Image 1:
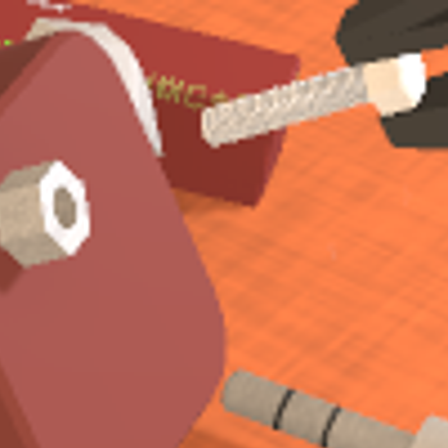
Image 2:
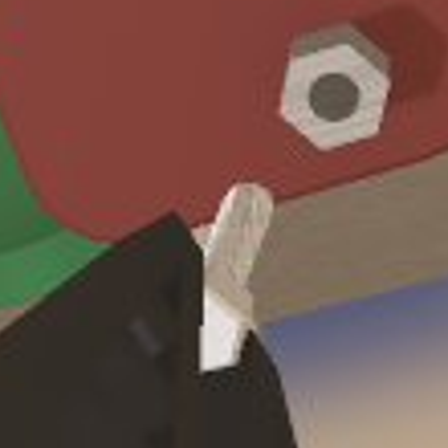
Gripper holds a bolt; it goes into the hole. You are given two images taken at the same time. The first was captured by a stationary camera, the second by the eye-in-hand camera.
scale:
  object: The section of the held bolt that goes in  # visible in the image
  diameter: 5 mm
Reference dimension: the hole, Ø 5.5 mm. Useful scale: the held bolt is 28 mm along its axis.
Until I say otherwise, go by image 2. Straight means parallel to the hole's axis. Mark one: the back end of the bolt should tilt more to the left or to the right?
right
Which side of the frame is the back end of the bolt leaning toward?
Left
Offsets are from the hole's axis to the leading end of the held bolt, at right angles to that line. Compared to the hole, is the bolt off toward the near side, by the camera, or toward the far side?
Toward the far side, 5.5 mm.
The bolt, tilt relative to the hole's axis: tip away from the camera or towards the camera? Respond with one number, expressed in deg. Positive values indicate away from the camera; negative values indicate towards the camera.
-1
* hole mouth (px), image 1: (64, 207)
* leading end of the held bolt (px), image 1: (209, 127)
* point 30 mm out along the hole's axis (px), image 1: (269, 155)
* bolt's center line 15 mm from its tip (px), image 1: (318, 96)
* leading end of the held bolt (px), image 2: (249, 204)
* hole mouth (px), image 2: (334, 97)
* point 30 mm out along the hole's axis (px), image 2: (326, 207)
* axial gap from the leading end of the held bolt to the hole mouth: 18.5 mm
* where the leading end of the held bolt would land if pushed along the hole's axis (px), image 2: (260, 137)
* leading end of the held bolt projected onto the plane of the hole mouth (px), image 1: (85, 160)
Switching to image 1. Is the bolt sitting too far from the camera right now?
Yes
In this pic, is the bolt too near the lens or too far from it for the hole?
Too far
